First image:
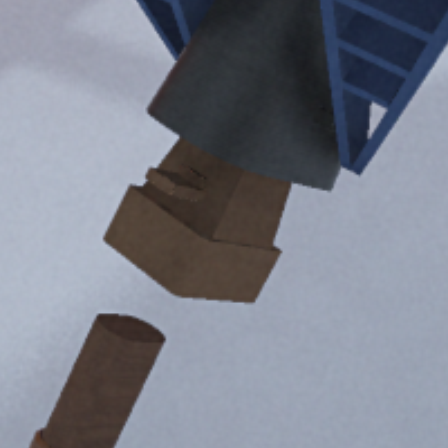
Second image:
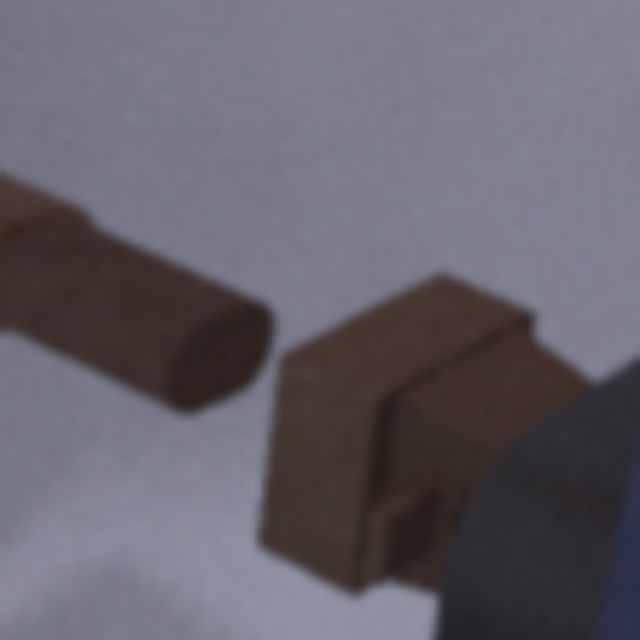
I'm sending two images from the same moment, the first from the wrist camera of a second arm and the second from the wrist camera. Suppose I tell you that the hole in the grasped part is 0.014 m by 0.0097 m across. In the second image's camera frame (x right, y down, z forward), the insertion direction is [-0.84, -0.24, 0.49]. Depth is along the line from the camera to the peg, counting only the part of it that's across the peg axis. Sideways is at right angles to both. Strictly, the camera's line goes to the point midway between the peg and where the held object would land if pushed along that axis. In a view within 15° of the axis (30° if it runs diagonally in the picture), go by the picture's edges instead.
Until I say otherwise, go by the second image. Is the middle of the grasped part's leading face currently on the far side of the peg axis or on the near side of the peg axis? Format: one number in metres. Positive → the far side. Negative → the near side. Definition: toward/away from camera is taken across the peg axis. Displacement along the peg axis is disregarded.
0.0037

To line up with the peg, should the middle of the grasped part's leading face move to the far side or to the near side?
Near side

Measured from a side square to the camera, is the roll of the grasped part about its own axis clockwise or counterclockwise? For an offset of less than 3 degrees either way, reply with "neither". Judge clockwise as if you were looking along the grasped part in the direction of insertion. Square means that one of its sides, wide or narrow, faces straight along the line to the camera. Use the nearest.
Counterclockwise

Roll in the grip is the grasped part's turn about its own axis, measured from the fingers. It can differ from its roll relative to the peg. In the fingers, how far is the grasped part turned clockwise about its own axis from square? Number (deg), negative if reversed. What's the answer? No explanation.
15

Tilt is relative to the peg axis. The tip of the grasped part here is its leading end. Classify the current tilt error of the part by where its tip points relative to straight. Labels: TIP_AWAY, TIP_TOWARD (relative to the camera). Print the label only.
TIP_TOWARD

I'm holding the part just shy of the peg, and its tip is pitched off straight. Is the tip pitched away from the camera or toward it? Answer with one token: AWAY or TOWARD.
TOWARD
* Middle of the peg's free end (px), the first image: (131, 327)
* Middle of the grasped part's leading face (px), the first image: (179, 272)
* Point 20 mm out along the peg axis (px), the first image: (184, 214)
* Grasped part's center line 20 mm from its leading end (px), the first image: (237, 158)
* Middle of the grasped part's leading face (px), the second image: (352, 404)
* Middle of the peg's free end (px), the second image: (223, 357)
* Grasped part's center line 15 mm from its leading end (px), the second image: (504, 475)
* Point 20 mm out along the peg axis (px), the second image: (415, 448)
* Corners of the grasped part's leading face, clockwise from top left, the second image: (275, 352), (444, 265), (419, 449), (251, 553)
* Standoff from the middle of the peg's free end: 0.0109 m
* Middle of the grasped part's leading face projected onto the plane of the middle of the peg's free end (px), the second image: (251, 357)
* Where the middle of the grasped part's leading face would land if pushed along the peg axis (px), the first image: (150, 332)

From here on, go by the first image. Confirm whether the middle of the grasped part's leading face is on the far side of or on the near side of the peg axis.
Far side

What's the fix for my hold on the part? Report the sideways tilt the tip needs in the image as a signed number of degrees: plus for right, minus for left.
2°

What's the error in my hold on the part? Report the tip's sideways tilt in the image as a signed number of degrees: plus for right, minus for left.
-2°
